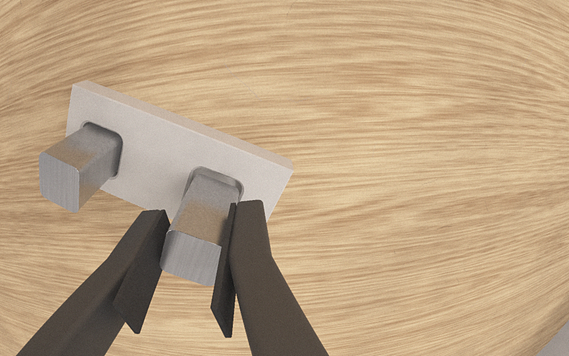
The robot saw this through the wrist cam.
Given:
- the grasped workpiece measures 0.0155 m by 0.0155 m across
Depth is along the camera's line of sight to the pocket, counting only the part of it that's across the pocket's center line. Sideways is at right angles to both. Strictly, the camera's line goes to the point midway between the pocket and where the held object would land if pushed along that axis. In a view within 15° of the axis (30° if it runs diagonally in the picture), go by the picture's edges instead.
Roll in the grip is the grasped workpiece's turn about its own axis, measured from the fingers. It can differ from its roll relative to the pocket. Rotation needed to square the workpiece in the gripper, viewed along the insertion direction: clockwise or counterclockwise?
Counterclockwise
